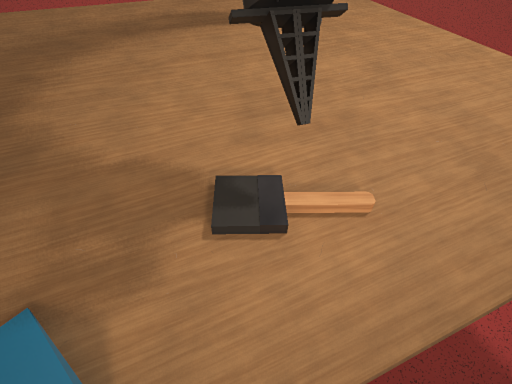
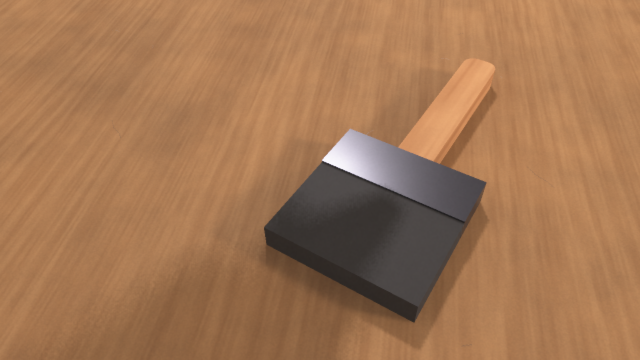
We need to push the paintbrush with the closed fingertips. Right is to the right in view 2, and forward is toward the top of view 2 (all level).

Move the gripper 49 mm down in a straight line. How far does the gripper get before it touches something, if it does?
All the way
